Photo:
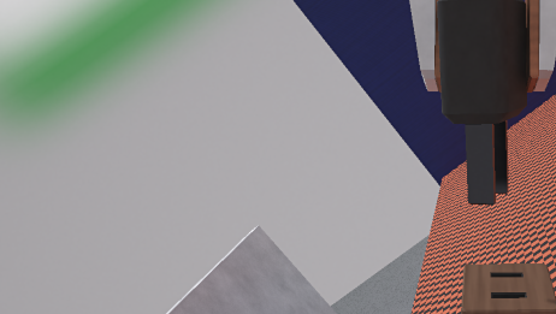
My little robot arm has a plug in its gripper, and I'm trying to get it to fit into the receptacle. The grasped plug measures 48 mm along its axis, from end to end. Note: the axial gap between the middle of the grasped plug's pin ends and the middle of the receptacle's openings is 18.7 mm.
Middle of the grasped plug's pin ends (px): [489, 198]
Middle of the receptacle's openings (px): [507, 284]
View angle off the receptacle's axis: 68°
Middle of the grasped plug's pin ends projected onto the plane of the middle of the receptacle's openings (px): [489, 271]
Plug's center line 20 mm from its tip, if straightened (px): [488, 115]
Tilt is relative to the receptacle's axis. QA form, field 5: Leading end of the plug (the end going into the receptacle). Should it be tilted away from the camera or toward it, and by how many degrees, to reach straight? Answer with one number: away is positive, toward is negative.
3°
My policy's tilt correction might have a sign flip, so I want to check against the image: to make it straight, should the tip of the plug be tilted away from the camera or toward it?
The tip should be tilted away from the camera.
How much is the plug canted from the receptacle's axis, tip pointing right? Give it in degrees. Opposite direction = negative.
1
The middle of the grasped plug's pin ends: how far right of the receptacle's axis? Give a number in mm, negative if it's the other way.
-4.5
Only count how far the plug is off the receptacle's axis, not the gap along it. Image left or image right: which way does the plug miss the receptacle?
Image left
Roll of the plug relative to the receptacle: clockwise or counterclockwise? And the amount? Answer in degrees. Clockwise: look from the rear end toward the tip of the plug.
16° clockwise
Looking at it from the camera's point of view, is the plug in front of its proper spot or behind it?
behind
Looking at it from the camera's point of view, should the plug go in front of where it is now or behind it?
front
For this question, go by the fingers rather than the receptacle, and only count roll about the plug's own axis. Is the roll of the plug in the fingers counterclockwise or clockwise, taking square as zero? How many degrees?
16° clockwise
